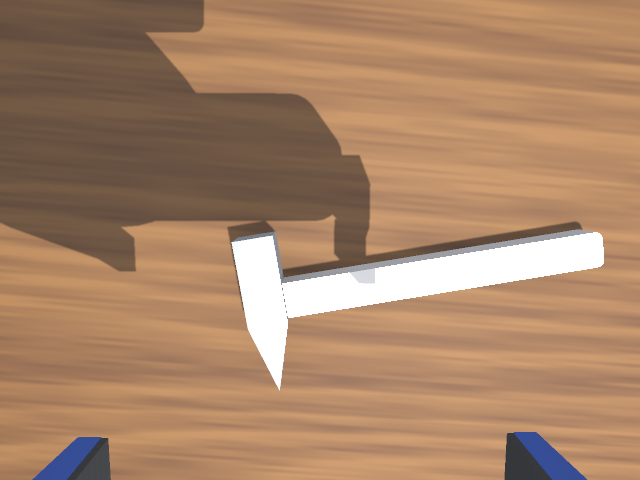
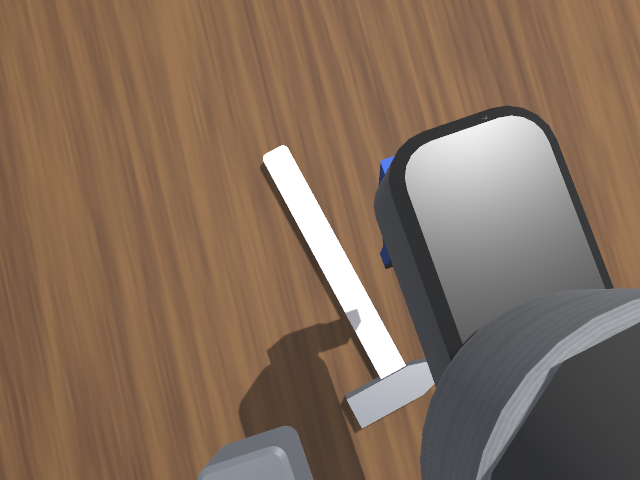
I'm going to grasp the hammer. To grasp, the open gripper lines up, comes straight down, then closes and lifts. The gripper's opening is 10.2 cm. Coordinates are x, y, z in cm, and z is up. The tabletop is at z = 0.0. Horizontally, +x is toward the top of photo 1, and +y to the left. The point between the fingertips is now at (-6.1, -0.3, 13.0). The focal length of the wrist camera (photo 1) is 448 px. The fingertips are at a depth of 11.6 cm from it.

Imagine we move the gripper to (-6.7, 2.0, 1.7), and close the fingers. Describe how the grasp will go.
It's held firmly, and lifts cleanly.

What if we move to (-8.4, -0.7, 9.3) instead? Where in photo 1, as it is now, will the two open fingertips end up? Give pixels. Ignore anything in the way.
(173, 463) and (467, 459)
